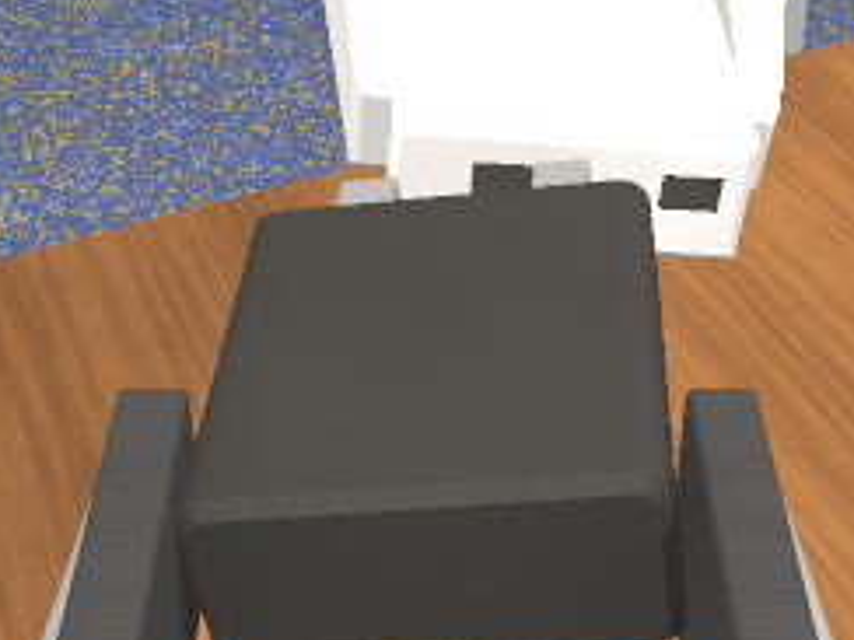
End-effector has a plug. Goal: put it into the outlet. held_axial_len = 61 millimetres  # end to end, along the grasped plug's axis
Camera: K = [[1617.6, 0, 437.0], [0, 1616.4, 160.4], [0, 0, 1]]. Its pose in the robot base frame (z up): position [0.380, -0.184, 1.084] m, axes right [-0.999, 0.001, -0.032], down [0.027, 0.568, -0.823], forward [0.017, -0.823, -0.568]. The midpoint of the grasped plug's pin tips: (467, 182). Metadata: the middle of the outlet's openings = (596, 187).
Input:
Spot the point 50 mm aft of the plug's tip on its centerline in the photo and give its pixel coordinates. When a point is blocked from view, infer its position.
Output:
(439, 494)
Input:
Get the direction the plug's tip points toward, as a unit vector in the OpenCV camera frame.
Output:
[0.07, -0.54, 0.84]
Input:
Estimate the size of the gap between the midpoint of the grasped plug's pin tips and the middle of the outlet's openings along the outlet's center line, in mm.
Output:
2.0 mm
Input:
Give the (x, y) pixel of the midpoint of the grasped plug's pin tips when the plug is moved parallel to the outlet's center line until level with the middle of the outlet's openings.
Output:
(467, 172)
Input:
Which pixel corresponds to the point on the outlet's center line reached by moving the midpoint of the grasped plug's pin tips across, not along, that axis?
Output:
(597, 197)
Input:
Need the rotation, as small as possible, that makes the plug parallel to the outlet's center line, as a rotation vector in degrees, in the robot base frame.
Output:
[0, 0, 4]
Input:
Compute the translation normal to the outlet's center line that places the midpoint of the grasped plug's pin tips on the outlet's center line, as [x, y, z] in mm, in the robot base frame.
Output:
[-14.9, 0.1, -2.5]
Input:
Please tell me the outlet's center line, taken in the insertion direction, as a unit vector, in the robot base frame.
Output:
[0.00, -1.00, -0.03]
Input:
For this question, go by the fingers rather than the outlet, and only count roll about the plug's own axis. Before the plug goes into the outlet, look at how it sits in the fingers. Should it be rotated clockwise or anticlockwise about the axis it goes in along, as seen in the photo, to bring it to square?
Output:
It should be rotated clockwise.
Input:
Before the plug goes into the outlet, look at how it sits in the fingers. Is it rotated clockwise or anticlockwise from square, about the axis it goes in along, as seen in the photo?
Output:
It's rotated anticlockwise from square.
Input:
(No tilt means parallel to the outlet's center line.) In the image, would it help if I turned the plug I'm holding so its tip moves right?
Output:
No
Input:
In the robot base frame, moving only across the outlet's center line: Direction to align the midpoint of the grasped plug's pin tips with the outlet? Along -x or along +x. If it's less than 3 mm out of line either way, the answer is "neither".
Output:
-x
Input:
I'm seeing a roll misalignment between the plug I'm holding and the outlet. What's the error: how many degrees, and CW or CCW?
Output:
14° CCW
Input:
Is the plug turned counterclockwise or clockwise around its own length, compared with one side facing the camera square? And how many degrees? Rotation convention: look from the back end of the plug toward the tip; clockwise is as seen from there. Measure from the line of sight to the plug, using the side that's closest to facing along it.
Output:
Counterclockwise, 13°
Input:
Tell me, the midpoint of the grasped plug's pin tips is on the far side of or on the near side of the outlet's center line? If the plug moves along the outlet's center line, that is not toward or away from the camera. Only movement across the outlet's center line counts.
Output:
Near side
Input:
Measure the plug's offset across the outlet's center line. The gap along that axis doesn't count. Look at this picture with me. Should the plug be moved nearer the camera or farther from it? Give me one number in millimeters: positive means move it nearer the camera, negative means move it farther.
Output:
-3.6 mm
